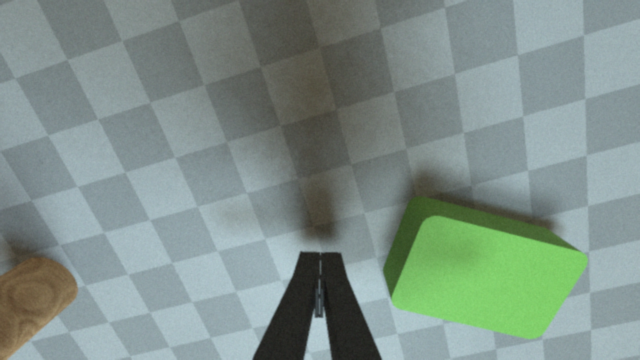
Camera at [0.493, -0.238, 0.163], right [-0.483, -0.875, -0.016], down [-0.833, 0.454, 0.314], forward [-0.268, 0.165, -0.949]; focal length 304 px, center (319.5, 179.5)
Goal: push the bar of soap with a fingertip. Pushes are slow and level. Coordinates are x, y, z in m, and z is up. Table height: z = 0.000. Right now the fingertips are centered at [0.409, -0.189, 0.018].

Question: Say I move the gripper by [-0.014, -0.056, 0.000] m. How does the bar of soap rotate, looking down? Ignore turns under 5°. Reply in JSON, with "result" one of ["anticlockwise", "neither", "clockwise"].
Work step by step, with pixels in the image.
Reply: The push goes from [320, 265] to [424, 242].
In the image, it goes mostly right.
The center of mass is at [475, 267]. Projected to the push's height, it's at [479, 272].
The push's line passes above the center of mass.
Pushing right, above the center of mass, turns it clockwise.
Answer: {"result": "clockwise"}

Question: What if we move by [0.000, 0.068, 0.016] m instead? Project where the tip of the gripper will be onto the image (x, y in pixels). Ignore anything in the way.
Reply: [209, 334]

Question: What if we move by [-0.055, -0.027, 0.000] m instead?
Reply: [406, 317]

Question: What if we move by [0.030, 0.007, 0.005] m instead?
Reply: [280, 232]
